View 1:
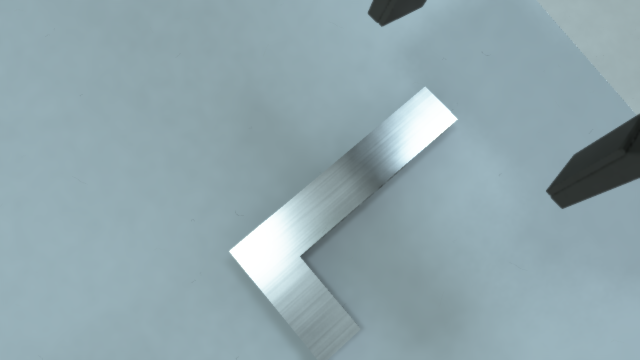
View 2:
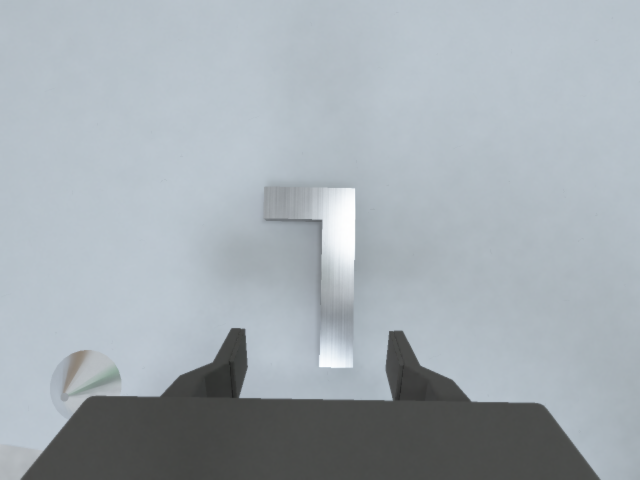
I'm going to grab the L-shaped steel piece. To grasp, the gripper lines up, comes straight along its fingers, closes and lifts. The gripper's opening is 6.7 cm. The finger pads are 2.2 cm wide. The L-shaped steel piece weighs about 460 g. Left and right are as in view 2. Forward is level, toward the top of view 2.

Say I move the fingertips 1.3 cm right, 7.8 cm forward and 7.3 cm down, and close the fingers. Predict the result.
The fingers miss it, and close on air.
